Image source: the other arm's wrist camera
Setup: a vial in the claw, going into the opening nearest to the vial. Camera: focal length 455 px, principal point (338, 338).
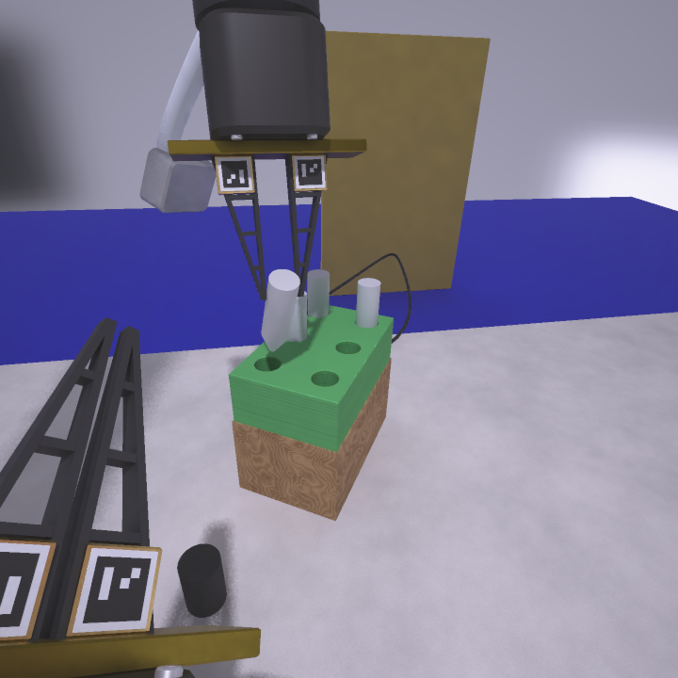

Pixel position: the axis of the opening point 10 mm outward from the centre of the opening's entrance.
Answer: (266, 349)

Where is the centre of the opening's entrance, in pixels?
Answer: (267, 363)

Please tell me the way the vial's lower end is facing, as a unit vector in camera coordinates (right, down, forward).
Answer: [-0.21, 0.64, 0.74]

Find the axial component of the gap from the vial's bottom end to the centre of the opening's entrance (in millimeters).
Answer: 12.1 mm

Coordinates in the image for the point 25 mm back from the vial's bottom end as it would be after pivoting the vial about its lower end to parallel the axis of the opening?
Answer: (270, 312)

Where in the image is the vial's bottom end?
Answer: (272, 349)

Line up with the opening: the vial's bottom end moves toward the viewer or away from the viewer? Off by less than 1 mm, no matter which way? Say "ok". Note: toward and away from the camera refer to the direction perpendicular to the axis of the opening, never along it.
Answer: away

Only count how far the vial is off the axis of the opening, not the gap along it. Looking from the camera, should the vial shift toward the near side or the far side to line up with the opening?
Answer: Far side

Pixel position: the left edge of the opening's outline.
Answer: (254, 364)

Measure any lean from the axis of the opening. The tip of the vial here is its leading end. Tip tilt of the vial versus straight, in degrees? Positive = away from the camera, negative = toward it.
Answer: +21°

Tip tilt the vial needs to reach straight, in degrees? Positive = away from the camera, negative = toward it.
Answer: -21°

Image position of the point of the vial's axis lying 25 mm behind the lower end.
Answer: (277, 321)

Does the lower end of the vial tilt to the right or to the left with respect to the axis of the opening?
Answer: left

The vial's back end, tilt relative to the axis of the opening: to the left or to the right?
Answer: right

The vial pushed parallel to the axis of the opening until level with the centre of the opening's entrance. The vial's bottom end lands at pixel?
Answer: (273, 365)

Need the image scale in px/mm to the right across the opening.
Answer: 1.6
